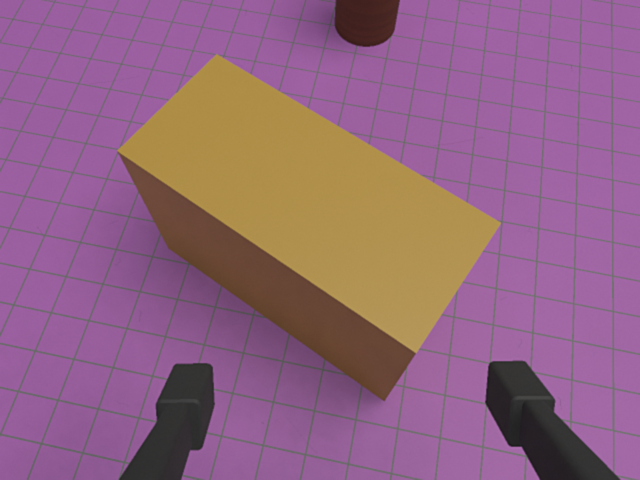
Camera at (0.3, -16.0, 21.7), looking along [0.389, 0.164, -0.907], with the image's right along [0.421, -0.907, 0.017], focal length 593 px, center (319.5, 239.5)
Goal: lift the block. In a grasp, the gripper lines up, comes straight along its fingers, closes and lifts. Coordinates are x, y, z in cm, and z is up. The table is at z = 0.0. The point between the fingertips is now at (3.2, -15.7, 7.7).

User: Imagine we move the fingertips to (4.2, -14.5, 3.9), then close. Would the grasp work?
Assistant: No

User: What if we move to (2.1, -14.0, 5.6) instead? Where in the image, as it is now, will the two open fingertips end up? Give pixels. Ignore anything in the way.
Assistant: (148, 414) and (391, 412)
